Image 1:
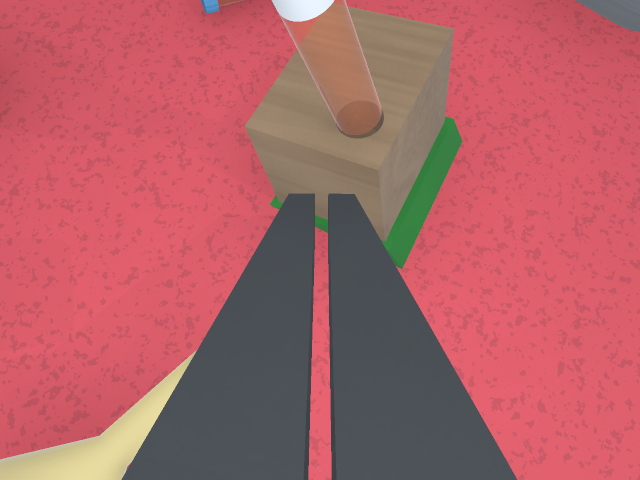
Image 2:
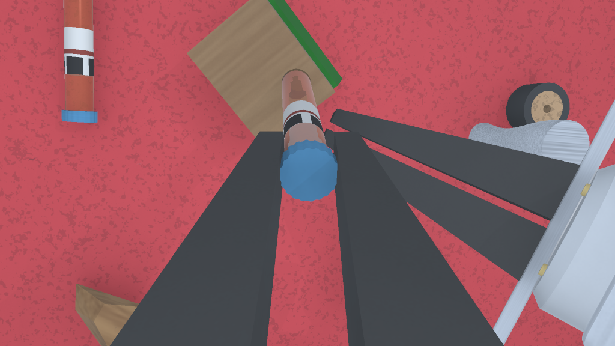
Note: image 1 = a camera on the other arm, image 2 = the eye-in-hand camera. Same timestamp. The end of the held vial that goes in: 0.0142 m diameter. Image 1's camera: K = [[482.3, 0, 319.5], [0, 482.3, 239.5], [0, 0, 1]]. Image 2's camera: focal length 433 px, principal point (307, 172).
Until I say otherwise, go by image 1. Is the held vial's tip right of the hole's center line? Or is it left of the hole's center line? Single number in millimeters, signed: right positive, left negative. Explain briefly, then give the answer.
Leading end at (359, 115), hole at (359, 119)
Gap along the axis ≈ 1.4 mm
Pushed straight in, it lands at (359, 119)
Its miss has a component of 0.2 px left
Scale that way ≈ 3.29 px/mm
Offset = 0.2 / 3.29 = 0.1 mm
Answer: -0.1

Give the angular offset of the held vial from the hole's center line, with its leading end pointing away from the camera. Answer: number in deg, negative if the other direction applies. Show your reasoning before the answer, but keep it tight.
Leading end at (359, 115)
30 mm back along its center line: (331, 51)
If it were straight, that would be at (348, 34)
The difference has a component of 11.2 px closer to the camera
At about 2.85 px/mm, that's 11.2 / 2.85 = 3.9 mm
Its back end leans asin(3.9 / 30) = 7° that way, so its leading end points farther from the camera
Answer: 7

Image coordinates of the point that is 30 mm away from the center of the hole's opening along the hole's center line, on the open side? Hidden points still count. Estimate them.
(349, 39)

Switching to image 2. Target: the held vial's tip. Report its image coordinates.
(296, 84)

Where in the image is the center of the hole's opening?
(296, 84)

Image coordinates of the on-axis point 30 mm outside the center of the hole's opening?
(294, 89)

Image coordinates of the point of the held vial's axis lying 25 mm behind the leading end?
(298, 99)

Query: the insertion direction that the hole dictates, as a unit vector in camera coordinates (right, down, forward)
[0.00, -0.28, 0.96]

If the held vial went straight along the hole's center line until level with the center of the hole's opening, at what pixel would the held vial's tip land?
(296, 84)
